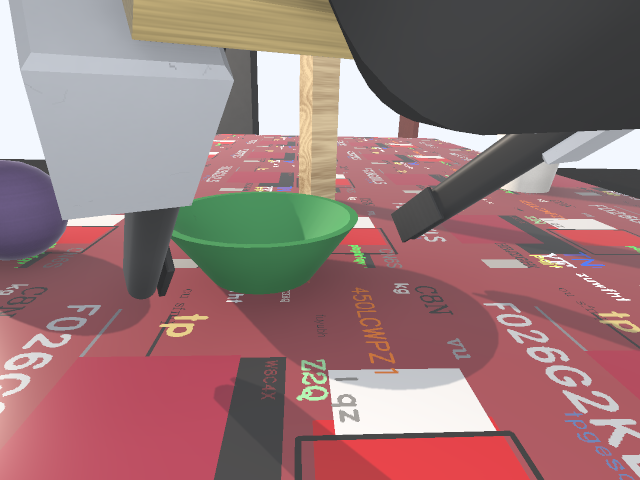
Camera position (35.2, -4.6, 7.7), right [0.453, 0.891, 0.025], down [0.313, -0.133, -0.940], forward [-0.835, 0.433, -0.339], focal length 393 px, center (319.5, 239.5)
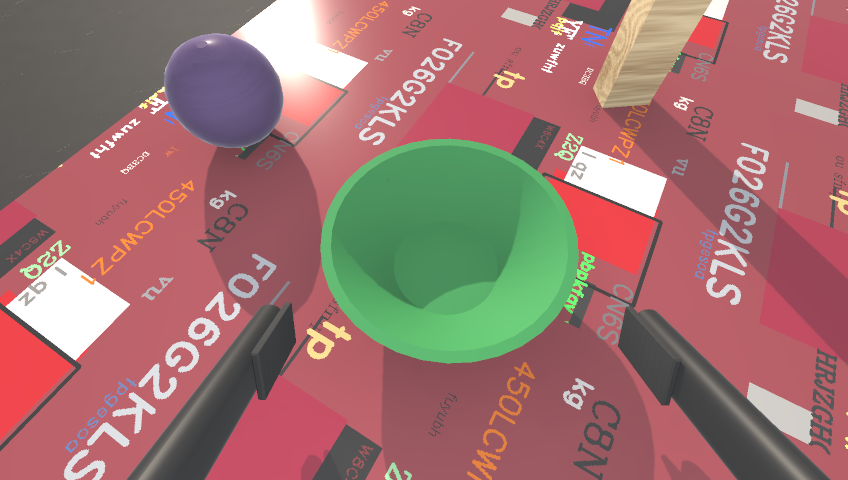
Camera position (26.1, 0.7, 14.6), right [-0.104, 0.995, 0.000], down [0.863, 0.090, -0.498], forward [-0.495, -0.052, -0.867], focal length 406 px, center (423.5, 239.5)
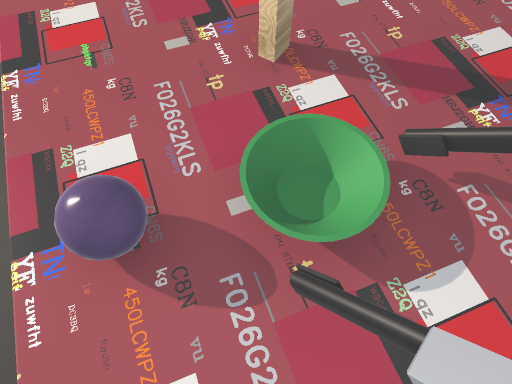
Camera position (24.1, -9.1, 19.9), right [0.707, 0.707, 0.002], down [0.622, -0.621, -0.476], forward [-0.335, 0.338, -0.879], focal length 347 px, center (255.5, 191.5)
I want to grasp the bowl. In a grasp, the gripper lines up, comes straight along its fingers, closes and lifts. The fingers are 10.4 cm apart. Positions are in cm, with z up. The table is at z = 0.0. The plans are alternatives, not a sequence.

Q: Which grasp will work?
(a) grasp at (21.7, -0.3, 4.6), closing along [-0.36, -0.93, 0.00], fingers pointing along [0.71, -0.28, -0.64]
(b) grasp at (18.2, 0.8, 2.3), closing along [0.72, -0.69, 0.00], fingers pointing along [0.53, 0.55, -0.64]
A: (b)
